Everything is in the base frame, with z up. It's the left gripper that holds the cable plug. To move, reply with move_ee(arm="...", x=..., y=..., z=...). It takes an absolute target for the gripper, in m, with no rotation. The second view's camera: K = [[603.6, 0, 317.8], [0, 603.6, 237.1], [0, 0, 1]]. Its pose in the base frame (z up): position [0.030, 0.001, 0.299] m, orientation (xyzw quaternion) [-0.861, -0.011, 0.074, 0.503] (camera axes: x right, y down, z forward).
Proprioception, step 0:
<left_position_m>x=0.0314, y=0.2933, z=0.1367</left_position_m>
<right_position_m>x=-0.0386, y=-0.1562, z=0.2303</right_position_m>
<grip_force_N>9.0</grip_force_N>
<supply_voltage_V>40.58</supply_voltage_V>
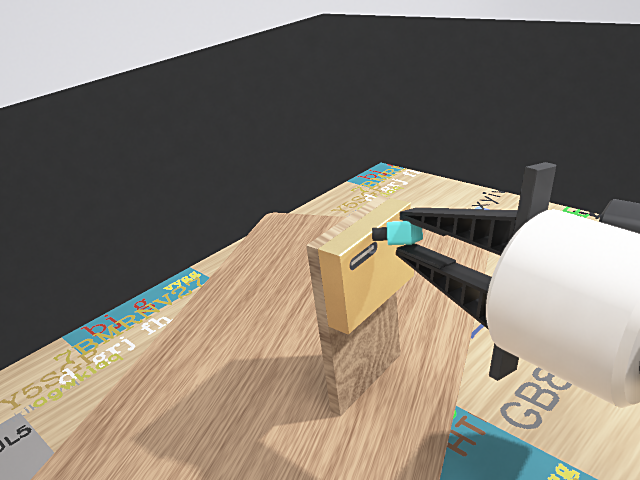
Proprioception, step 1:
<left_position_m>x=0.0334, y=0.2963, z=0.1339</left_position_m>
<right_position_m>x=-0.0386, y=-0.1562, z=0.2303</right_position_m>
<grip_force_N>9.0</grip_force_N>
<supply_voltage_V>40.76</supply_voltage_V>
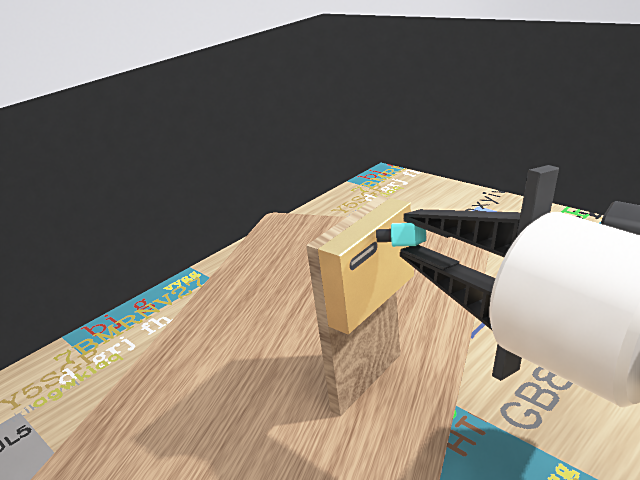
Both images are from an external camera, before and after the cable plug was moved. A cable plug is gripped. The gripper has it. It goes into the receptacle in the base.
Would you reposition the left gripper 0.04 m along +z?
move_ee(arm="left", x=0.0334, y=0.2963, z=0.1739)
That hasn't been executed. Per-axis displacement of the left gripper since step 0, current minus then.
x=0.0020, y=0.0030, z=-0.0028
